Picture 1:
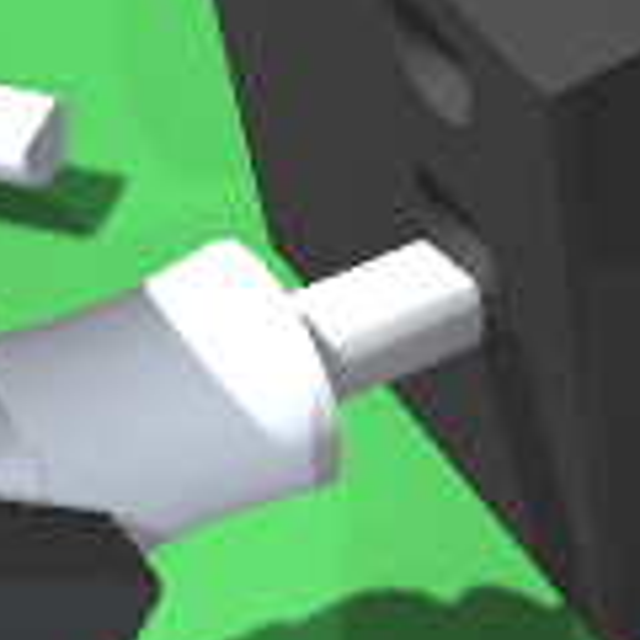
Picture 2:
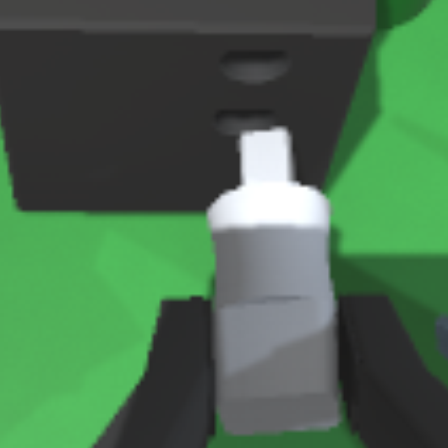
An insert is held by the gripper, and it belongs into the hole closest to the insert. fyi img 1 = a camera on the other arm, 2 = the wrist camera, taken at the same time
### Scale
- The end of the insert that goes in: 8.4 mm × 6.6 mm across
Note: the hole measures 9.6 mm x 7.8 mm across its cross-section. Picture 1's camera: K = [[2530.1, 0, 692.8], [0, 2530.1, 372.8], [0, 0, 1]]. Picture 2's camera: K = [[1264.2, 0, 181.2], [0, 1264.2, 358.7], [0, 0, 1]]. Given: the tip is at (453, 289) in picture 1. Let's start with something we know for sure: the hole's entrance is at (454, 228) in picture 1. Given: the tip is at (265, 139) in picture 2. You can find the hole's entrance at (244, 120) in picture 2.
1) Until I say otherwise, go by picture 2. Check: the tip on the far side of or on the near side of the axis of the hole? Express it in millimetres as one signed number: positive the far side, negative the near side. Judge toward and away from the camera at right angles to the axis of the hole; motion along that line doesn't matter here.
2.1
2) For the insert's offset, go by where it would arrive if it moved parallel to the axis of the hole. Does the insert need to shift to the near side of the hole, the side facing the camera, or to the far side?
near
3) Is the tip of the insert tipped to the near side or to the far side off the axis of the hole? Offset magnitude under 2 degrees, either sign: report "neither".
far side
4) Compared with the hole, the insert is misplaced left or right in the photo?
Right
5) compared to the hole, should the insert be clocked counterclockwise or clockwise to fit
clockwise
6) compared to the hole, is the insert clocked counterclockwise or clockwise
counterclockwise
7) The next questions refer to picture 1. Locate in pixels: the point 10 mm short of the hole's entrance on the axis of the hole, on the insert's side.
(330, 292)
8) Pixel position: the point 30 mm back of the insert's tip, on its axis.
(55, 454)
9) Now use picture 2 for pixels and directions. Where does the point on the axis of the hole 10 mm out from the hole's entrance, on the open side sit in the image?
(246, 176)
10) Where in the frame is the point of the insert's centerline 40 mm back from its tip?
(276, 362)
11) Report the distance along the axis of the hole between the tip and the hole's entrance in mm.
2.4 mm
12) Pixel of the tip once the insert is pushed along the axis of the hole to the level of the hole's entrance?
(265, 126)
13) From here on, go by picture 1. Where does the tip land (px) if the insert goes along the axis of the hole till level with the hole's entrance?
(482, 273)
